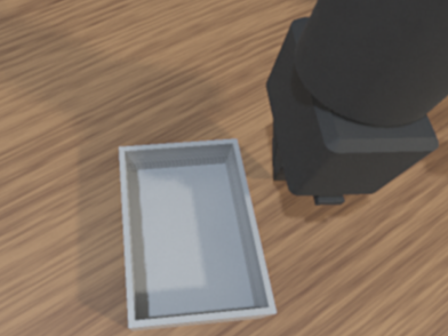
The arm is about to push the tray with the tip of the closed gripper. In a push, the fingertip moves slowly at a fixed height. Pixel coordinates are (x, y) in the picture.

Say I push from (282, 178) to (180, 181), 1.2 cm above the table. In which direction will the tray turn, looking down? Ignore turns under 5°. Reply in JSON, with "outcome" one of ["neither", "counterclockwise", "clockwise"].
{"outcome": "counterclockwise"}
